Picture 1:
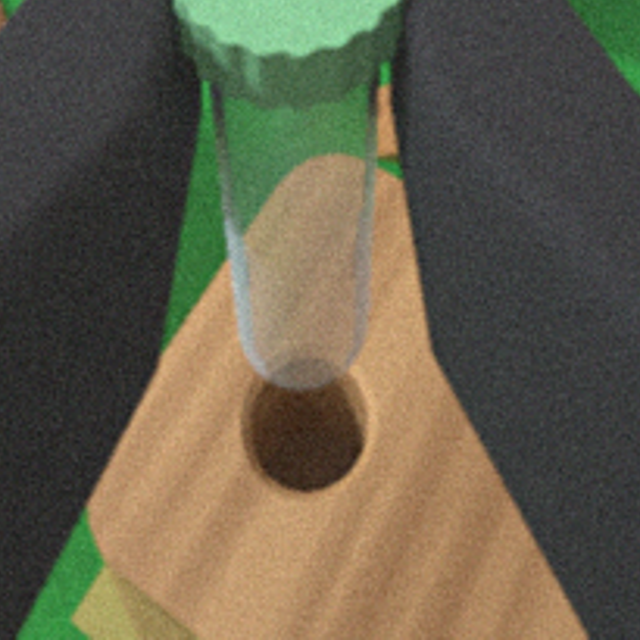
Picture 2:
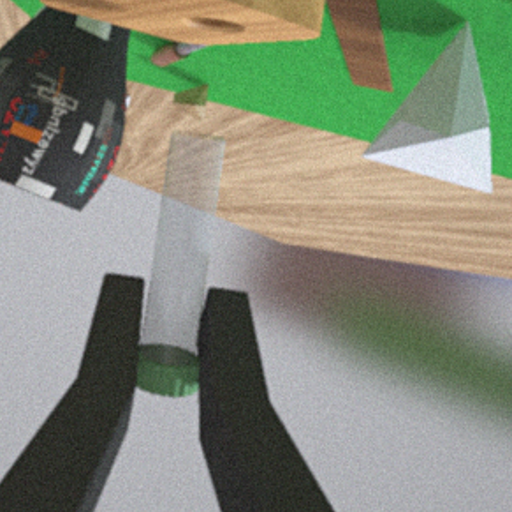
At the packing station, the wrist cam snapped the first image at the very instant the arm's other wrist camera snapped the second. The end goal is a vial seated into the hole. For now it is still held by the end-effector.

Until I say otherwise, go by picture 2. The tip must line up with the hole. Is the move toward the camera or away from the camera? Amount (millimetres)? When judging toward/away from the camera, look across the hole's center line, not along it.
0 mm
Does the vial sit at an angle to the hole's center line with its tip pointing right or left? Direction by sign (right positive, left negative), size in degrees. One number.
0
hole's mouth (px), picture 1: (309, 419)
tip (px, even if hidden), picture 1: (303, 321)
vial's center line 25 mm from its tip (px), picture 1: (299, 194)
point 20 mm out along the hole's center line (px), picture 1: (307, 345)
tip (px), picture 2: (198, 133)
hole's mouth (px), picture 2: (213, 25)
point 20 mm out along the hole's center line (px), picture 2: (201, 108)
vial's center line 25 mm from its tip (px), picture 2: (183, 240)
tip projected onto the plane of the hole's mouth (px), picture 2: (214, 25)
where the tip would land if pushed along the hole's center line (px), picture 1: (307, 420)
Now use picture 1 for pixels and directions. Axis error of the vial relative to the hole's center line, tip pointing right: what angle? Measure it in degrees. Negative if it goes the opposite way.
0
